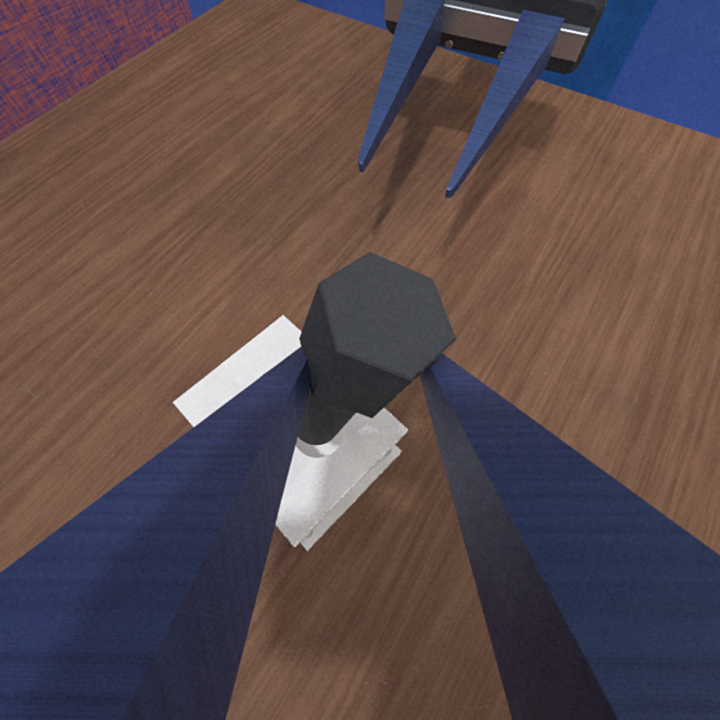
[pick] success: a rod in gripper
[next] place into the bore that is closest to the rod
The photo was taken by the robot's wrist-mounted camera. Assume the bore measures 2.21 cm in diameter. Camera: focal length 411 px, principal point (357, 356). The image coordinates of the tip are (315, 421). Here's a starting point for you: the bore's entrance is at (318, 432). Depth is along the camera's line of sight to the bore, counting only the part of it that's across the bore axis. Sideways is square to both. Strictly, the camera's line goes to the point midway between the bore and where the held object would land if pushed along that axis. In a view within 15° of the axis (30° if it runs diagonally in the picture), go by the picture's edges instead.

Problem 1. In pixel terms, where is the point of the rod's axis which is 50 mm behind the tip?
(349, 371)

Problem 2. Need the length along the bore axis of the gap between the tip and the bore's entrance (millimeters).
15.0 mm

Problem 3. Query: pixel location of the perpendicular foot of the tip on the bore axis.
(314, 421)

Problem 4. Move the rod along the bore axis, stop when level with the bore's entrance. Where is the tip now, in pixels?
(319, 432)

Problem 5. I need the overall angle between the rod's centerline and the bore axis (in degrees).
18 degrees
